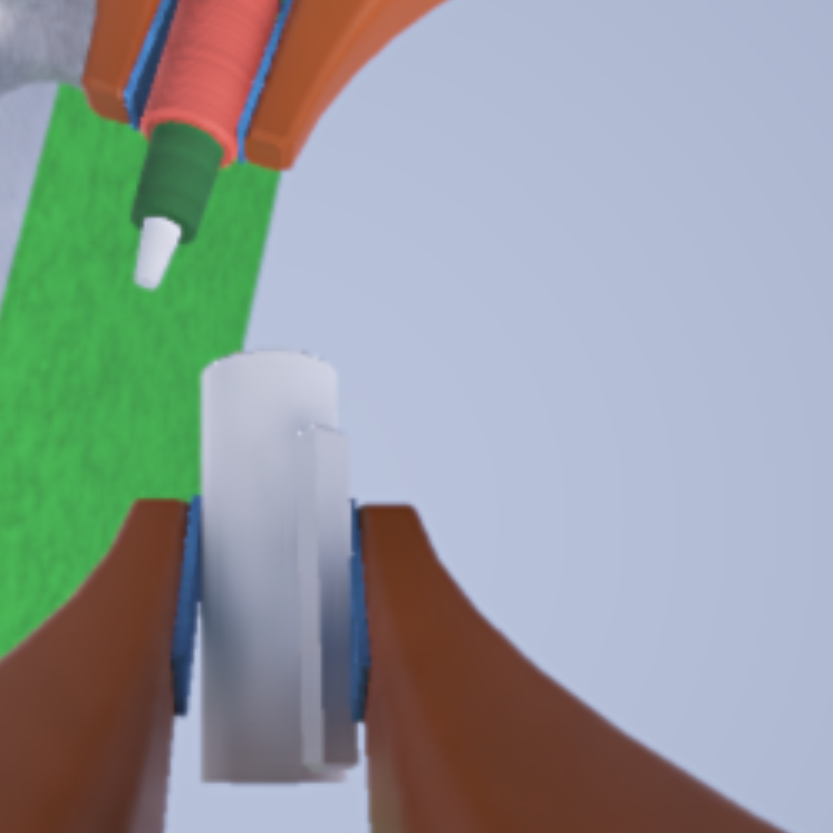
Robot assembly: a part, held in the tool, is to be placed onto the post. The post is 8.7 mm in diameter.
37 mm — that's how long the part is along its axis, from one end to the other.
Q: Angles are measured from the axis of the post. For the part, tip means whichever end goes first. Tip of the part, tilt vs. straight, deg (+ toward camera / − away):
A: -6°
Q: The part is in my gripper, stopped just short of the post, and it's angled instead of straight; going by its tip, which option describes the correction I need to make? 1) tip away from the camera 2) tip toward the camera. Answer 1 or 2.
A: 2
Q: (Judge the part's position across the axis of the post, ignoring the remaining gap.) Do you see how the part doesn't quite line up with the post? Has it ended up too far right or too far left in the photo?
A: It's ended up too far right.
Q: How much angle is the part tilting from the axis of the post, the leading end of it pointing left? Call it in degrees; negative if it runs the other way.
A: 15
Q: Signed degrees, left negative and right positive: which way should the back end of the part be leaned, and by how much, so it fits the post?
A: -15°
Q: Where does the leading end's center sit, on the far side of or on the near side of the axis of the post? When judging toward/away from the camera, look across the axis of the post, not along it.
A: Near side
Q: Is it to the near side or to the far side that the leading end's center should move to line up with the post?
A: Far side
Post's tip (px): [145, 283]
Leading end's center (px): [268, 375]
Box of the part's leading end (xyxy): [202, 348, 335, 398]
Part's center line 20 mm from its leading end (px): [271, 587]
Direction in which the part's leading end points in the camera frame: [-0.01, -0.97, 0.23]
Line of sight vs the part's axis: 68°
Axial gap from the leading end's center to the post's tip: 11.7 mm
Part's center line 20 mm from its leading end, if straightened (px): [211, 581]
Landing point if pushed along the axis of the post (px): [300, 260]
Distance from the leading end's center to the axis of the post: 22.9 mm
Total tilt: 16°
